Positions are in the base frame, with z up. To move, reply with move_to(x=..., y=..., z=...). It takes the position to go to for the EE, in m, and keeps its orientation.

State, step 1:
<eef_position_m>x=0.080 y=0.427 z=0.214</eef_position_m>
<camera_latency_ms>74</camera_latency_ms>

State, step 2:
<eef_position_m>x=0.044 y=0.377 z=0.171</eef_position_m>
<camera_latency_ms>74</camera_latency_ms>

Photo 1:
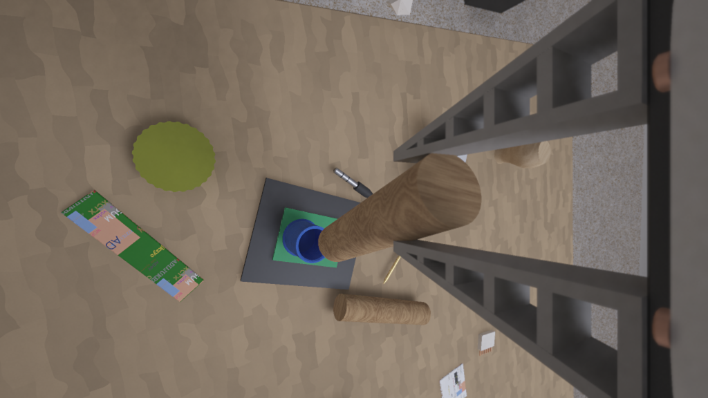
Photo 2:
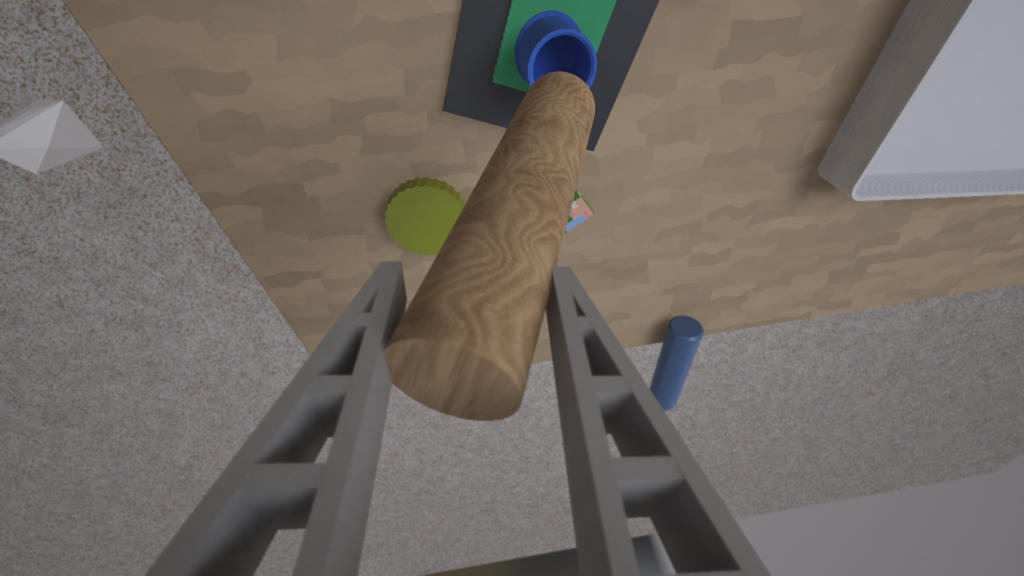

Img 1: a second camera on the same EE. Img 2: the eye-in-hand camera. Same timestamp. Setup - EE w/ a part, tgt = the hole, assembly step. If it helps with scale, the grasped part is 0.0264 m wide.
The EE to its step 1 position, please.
move_to(x=0.080, y=0.427, z=0.214)
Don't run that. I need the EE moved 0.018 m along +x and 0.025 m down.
move_to(x=0.062, y=0.377, z=0.146)
